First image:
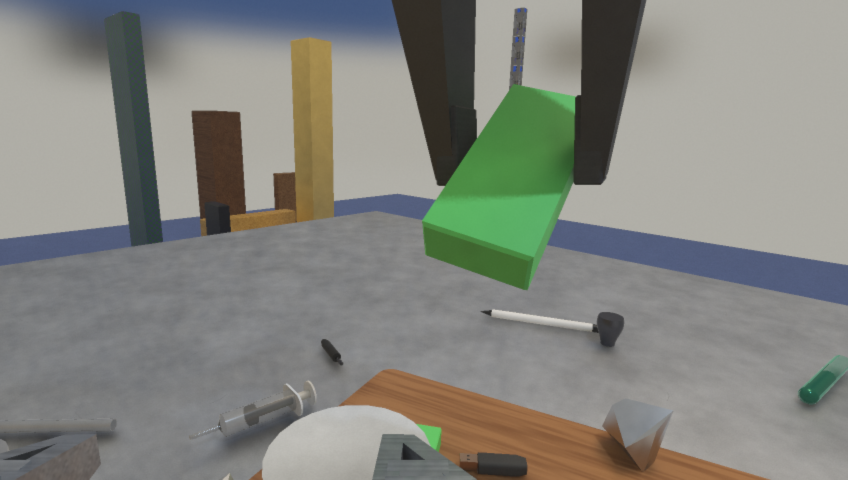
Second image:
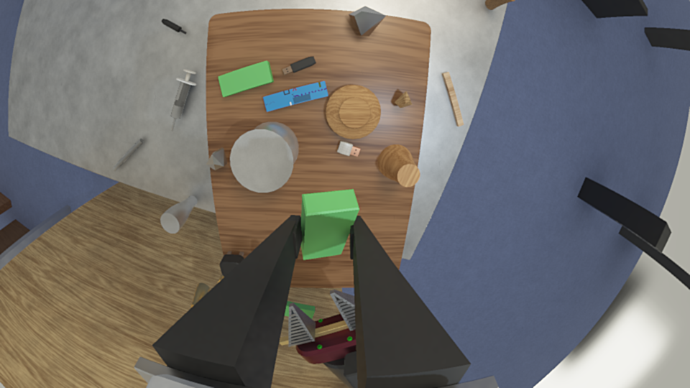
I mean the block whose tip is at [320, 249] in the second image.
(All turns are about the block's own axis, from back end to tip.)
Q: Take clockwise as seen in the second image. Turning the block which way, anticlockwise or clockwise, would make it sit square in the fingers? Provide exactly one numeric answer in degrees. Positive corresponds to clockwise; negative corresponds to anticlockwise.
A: 13
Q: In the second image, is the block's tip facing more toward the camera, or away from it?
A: away
